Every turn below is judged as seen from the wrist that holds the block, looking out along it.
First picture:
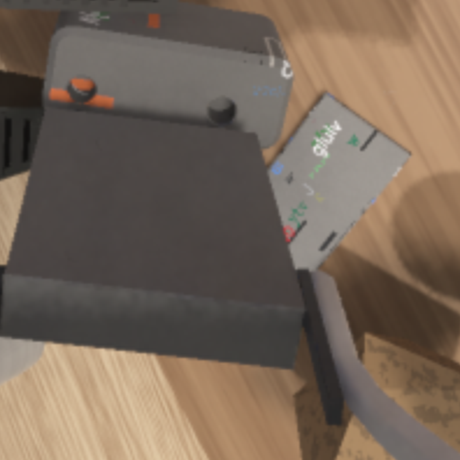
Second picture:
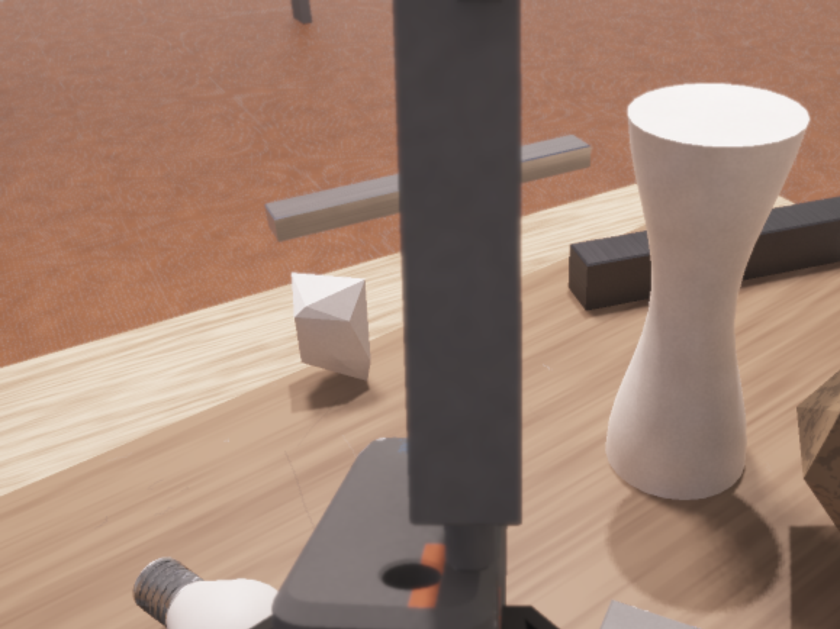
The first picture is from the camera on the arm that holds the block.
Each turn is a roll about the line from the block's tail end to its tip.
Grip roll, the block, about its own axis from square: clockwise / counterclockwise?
Clockwise
